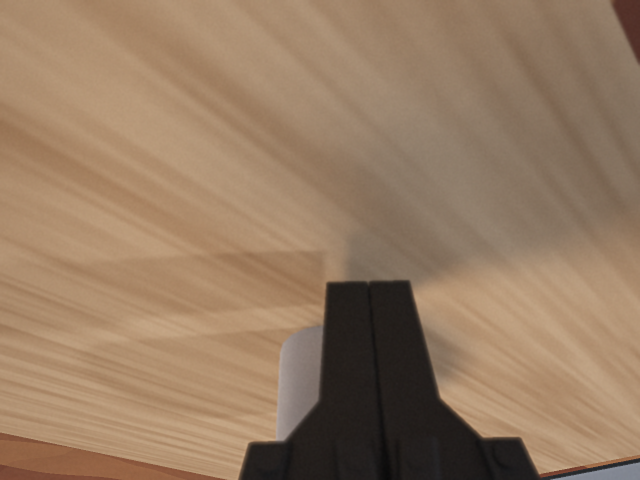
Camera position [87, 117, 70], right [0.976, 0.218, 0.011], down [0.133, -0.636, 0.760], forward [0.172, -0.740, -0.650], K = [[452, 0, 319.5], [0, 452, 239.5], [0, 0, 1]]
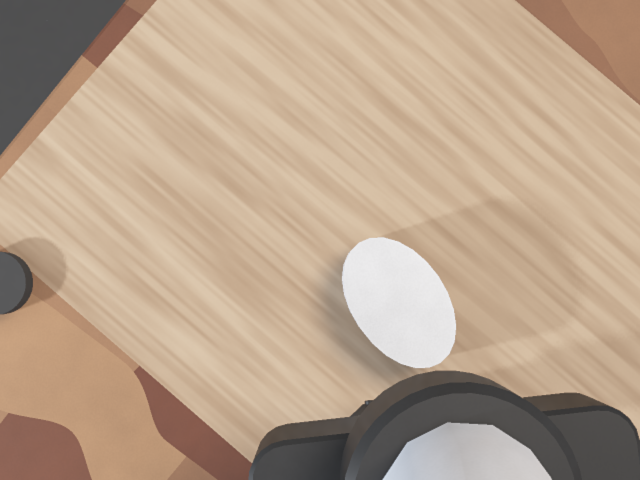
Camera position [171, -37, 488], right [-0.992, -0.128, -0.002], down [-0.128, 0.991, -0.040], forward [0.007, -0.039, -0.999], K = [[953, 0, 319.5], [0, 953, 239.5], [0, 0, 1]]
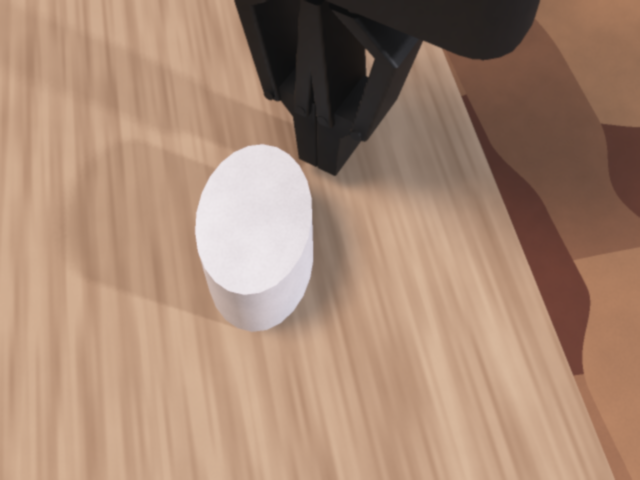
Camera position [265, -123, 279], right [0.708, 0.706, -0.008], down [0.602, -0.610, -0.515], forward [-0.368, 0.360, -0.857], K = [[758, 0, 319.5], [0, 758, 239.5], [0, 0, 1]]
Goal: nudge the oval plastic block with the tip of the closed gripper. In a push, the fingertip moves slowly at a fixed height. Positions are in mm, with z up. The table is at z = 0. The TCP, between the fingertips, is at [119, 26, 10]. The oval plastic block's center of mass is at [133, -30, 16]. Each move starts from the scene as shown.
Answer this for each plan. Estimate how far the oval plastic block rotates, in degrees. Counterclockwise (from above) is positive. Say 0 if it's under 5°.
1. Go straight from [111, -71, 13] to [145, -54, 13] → 35
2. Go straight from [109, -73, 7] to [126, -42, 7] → 0
